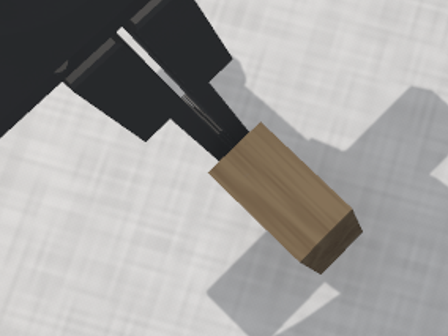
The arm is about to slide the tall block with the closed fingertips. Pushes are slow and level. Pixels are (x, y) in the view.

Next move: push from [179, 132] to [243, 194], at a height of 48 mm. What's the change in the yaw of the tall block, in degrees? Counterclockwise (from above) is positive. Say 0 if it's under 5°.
7
